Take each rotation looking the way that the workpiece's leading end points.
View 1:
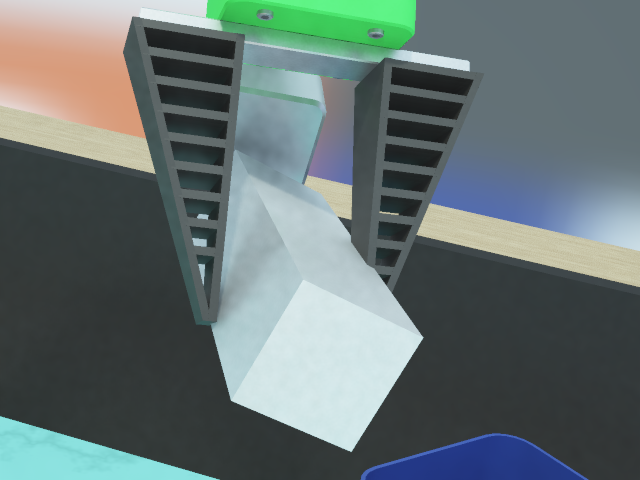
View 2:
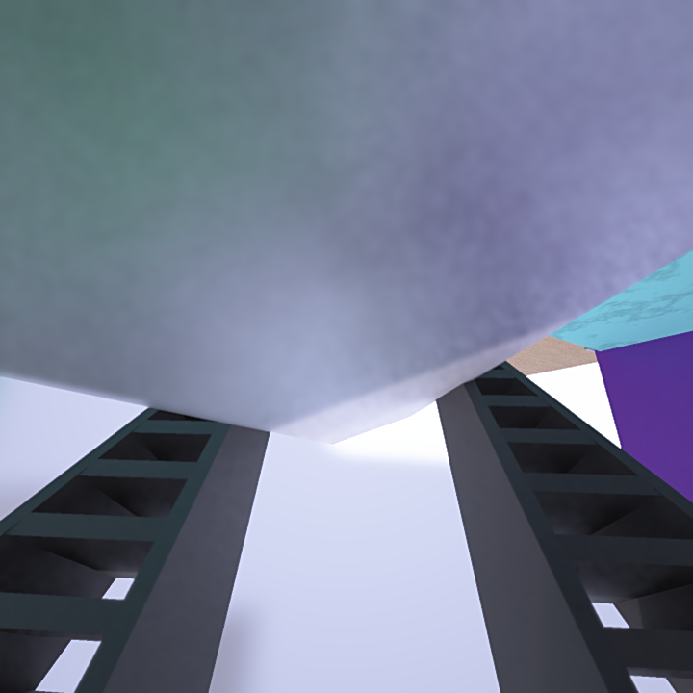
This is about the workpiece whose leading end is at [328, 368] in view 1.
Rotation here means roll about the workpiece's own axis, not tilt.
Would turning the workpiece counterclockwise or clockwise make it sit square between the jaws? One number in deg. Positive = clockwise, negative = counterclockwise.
20
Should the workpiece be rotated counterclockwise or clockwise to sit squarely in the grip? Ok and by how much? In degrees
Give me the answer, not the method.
Clockwise, 20°
